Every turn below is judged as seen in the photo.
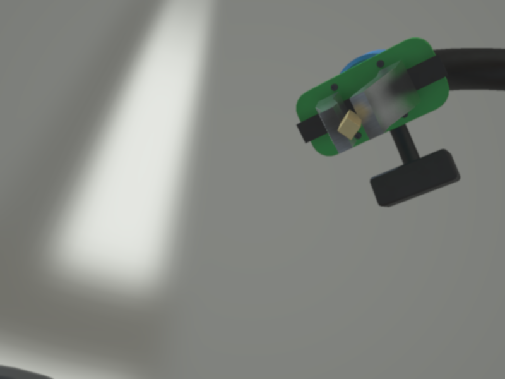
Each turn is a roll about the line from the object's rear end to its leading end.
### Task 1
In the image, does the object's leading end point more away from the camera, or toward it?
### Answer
toward

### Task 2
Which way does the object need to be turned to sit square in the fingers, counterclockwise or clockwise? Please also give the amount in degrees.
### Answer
clockwise, 29°
